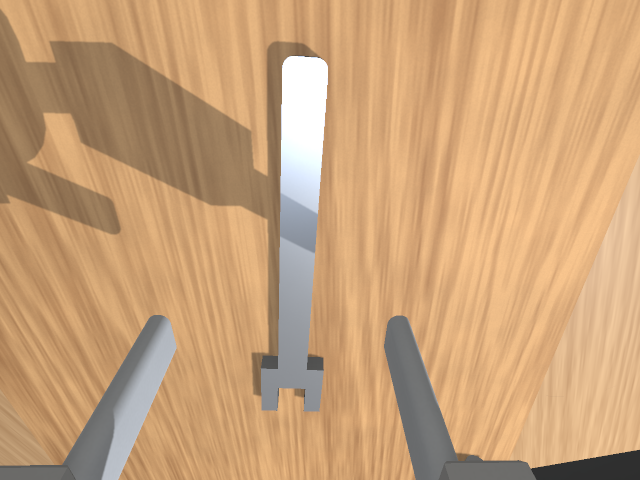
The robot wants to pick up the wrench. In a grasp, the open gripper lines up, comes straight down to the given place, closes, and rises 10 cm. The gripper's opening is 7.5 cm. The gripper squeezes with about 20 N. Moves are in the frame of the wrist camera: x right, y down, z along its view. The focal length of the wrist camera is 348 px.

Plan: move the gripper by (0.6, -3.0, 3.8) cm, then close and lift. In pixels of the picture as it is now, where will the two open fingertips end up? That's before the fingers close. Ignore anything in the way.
(221, 244) and (381, 246)

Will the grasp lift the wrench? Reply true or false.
true

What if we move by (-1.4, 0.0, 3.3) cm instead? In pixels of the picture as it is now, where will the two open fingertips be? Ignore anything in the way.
(175, 311) and (340, 312)

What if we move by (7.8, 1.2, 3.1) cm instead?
(379, 339) and (544, 339)

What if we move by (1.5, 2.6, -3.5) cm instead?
(177, 466) and (465, 463)

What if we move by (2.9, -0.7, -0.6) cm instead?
(254, 316) and (472, 316)
